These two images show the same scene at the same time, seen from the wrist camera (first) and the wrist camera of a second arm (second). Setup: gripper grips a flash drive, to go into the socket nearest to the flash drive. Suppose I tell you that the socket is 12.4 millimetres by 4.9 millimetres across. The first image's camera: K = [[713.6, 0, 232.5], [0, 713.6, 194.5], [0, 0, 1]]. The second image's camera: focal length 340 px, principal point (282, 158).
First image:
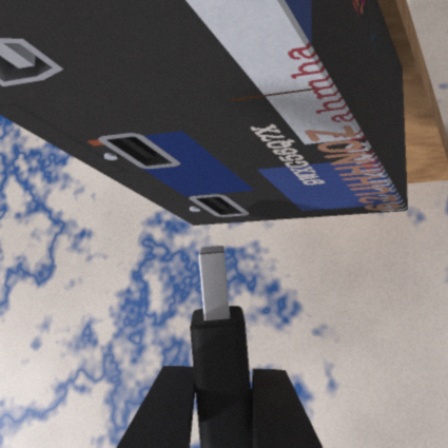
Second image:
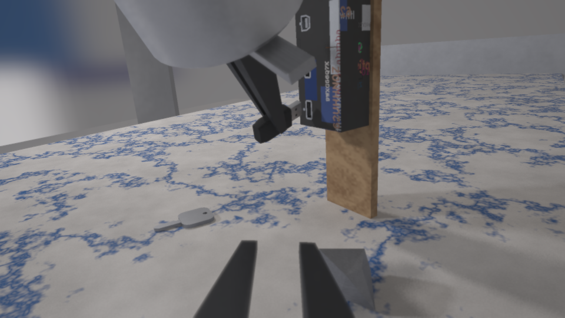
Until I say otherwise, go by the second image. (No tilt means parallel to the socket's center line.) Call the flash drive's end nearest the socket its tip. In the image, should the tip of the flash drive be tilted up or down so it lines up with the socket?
down
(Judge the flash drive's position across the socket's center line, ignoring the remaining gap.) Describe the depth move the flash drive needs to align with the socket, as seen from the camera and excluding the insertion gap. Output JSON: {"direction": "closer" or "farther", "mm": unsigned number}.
{"direction": "farther", "mm": 0.6}
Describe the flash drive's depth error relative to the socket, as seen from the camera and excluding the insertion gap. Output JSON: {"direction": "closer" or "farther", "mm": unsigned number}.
{"direction": "closer", "mm": 0.6}
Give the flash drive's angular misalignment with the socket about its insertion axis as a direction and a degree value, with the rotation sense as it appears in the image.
clockwise 23 deg
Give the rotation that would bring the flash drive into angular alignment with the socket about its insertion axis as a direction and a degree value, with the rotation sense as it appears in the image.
anticlockwise 23 deg
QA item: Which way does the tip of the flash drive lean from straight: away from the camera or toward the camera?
The tip leans 4° toward the camera.
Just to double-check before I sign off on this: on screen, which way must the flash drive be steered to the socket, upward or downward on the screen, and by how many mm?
Downward, 3.1 mm
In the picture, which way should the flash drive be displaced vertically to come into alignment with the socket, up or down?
Down
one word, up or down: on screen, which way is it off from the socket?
up
